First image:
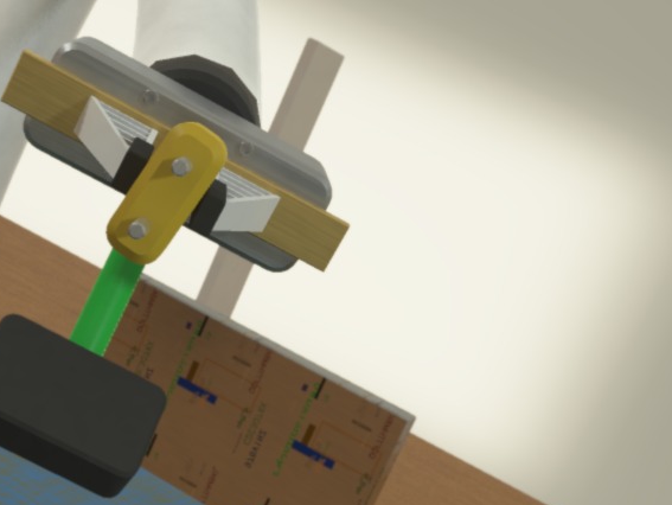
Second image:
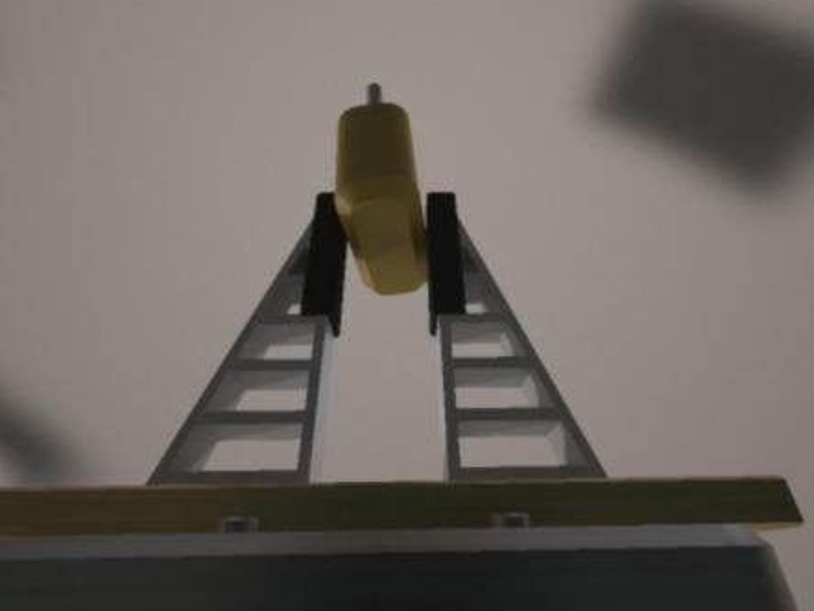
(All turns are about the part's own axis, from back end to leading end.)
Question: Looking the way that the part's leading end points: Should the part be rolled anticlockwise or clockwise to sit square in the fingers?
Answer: clockwise

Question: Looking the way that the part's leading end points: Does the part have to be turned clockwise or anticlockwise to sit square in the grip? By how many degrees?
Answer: 7° clockwise

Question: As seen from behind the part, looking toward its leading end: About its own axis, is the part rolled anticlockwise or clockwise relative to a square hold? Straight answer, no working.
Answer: anticlockwise

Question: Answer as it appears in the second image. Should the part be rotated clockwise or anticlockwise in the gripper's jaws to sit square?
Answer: clockwise
